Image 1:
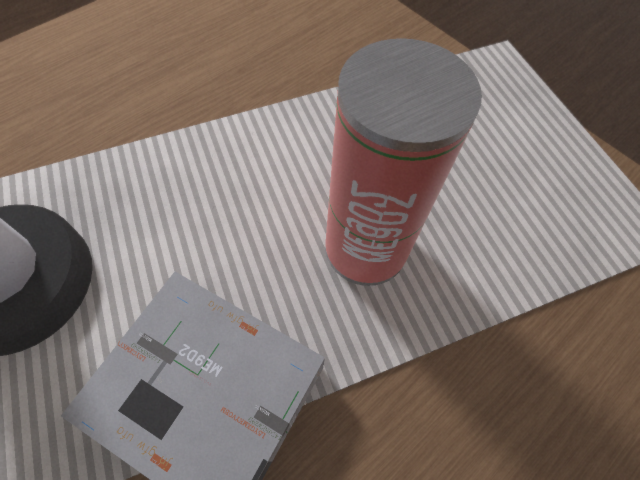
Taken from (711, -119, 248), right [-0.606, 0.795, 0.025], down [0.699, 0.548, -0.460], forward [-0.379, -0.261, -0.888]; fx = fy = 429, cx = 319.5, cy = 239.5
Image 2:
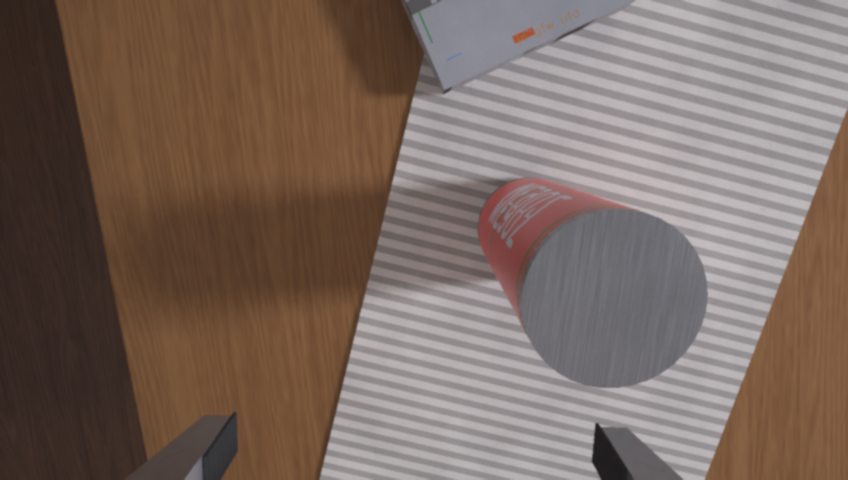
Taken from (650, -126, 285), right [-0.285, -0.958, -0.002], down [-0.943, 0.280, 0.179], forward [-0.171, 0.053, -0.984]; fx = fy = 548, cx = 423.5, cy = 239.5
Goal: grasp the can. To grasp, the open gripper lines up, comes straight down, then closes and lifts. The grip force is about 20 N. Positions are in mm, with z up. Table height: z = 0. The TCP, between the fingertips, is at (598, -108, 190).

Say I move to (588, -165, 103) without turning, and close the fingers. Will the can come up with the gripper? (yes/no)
yes

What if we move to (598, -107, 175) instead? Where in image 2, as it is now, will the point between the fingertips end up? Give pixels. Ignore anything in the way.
(408, 400)

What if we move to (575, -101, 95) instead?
(418, 356)
